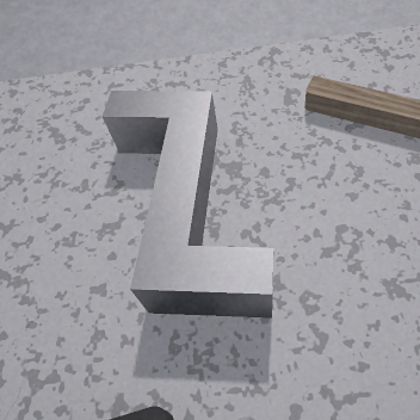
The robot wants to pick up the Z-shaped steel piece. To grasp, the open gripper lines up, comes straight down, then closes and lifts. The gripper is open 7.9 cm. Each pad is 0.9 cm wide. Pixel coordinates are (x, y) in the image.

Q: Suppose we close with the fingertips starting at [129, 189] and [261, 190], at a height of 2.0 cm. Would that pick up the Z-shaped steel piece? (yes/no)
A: yes
